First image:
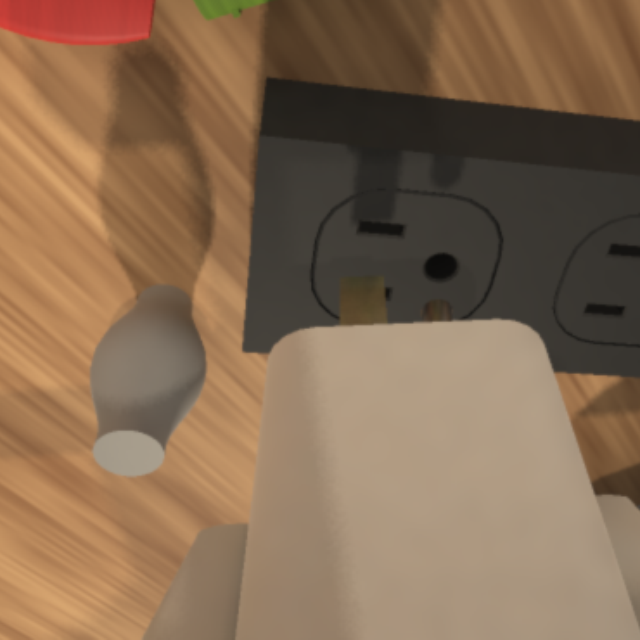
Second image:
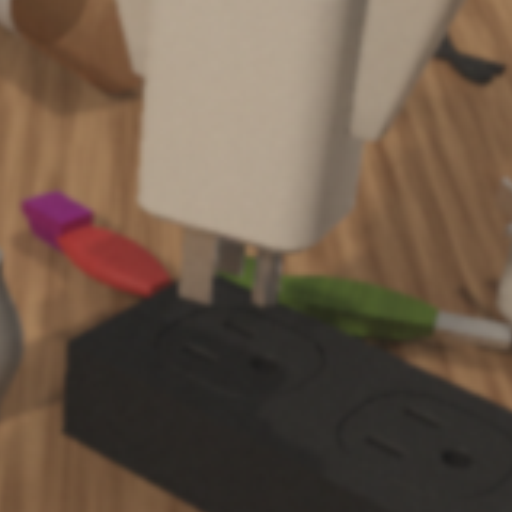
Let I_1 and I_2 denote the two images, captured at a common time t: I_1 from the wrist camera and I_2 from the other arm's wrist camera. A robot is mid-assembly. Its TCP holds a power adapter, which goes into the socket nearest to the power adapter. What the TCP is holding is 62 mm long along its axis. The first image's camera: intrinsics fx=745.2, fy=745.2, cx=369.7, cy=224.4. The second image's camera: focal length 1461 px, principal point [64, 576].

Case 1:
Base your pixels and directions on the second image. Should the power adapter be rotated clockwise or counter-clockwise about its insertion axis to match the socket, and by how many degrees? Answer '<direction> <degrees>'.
clockwise 10.4
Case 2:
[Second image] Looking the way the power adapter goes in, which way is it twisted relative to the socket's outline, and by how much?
Counterclockwise, 10.4°
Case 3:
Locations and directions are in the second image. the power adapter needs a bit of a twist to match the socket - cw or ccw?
cw
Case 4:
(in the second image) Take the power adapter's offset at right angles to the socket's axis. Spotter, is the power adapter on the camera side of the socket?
No
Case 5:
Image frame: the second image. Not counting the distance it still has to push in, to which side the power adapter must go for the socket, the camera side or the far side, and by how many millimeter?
To the camera side, 1 mm.
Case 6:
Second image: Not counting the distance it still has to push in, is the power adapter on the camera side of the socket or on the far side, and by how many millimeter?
On the far side, 1 mm.
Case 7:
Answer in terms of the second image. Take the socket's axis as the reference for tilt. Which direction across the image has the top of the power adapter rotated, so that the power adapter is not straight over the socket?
Left
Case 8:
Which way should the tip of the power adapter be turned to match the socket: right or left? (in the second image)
Left
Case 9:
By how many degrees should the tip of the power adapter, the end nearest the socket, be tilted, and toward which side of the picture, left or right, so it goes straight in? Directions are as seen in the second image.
1.6° to the left
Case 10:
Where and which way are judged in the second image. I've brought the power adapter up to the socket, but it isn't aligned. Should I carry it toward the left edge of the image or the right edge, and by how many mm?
The right edge, 2 mm
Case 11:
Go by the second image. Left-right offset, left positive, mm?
2 mm
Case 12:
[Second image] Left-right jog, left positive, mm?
-2 mm
